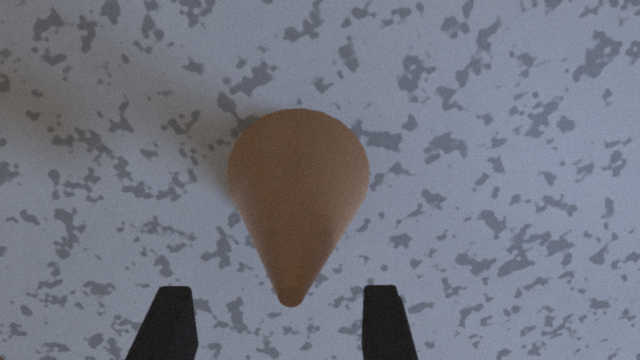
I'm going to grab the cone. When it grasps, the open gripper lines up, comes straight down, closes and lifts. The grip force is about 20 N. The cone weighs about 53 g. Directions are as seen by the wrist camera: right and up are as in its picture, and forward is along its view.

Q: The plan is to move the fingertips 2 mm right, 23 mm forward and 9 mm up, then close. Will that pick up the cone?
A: Yes

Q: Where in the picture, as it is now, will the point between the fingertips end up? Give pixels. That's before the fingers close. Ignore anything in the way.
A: [292, 264]

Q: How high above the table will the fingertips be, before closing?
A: 46 mm
